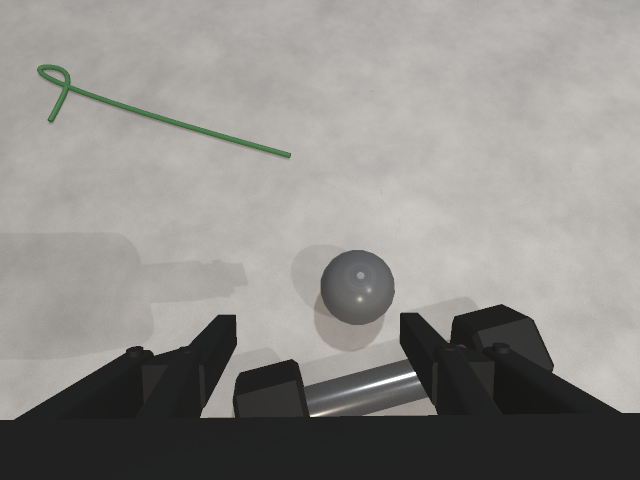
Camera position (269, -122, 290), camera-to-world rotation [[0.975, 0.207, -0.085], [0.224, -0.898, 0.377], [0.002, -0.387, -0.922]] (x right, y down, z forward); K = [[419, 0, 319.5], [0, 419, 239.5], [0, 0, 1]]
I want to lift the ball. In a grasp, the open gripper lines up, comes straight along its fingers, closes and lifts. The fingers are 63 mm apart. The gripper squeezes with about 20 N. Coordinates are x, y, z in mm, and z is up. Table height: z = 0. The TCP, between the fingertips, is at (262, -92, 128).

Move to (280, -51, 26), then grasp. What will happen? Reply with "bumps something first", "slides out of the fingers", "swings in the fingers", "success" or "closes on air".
success

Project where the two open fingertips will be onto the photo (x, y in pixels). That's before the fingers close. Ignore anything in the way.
(311, 303) and (408, 302)

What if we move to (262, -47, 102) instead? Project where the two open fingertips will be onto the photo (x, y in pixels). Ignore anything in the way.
(274, 248) and (404, 247)

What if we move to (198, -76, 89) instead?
(136, 284) and (263, 283)

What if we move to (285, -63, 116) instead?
(310, 283) and (456, 281)

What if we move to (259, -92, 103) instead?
(239, 339) and (382, 337)
